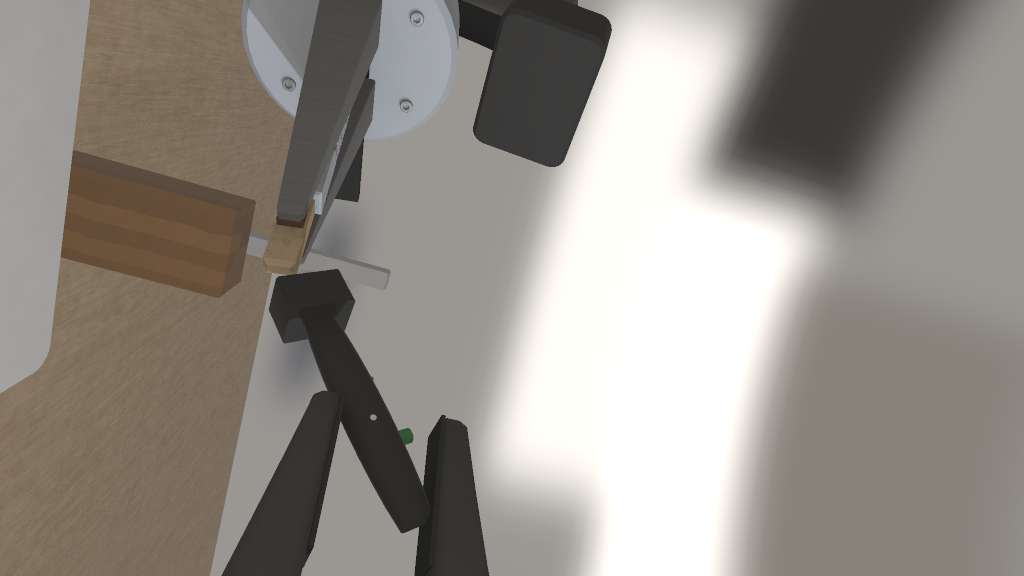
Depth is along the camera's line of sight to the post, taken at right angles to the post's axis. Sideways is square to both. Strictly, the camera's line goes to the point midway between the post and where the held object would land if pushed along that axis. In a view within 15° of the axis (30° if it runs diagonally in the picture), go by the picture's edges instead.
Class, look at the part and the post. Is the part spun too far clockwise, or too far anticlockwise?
clockwise
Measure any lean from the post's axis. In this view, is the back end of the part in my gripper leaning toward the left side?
No
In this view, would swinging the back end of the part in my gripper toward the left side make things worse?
No
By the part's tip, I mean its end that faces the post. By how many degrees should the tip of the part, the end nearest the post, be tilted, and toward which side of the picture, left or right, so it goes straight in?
31° to the right
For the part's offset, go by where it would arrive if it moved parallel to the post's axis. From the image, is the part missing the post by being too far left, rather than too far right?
No
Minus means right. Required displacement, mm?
6.4 mm
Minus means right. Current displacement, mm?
-6.4 mm
